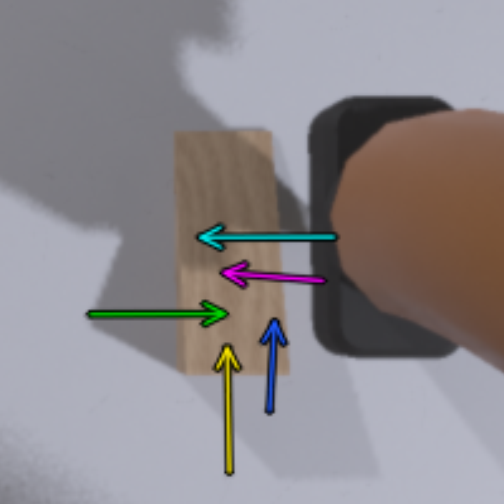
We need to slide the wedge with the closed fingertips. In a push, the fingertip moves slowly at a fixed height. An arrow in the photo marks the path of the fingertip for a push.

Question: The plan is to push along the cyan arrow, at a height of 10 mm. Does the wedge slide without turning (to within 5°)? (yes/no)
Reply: no

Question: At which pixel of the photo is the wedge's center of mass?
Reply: [228, 283]

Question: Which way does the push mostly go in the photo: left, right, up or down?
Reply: left

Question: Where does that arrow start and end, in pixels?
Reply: From [334, 237] to [201, 237]
